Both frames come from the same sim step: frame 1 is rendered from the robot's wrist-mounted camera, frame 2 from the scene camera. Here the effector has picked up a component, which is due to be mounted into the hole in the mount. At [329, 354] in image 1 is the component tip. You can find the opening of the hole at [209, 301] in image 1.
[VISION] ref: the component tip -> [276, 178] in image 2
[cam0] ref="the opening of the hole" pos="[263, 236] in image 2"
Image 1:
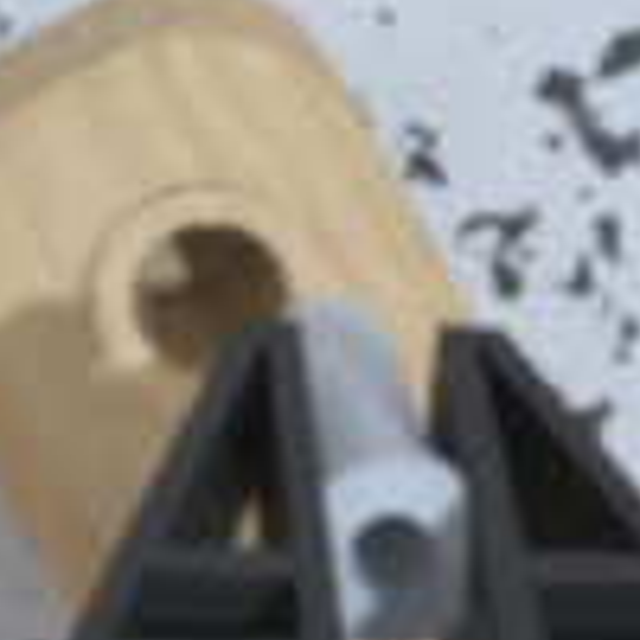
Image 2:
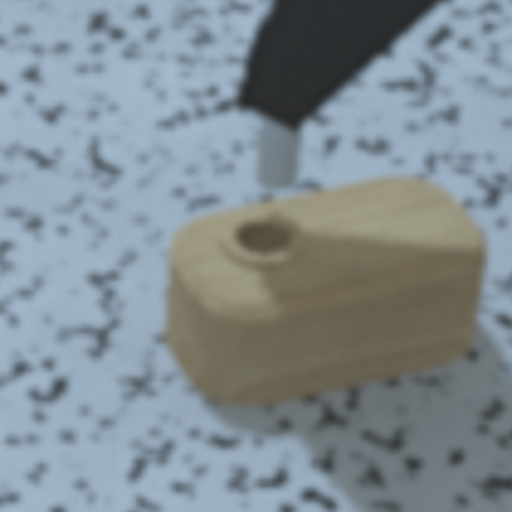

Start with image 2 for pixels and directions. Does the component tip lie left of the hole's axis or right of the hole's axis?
Right
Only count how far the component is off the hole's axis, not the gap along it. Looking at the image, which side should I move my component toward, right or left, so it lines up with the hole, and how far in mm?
Left, 1 mm
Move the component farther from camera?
No
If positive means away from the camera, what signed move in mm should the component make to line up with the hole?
-6 mm
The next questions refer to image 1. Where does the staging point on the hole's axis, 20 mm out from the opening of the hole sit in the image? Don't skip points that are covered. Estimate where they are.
[233, 411]
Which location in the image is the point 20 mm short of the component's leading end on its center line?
[367, 474]
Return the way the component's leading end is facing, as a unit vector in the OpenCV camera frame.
[0.01, -0.17, 0.99]
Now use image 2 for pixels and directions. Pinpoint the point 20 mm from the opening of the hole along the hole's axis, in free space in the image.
[272, 132]
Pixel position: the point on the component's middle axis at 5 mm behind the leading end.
[279, 152]
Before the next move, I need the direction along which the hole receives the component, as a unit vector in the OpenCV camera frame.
[-0.02, 0.70, 0.71]
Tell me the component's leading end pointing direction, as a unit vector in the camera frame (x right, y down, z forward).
[-0.02, 0.70, 0.71]
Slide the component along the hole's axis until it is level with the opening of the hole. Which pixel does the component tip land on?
[273, 214]
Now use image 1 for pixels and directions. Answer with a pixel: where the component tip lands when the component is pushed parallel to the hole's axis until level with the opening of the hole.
[318, 317]
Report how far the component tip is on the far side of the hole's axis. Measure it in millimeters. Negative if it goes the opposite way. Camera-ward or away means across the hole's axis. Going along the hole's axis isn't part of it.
3
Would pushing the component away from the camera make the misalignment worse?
Yes
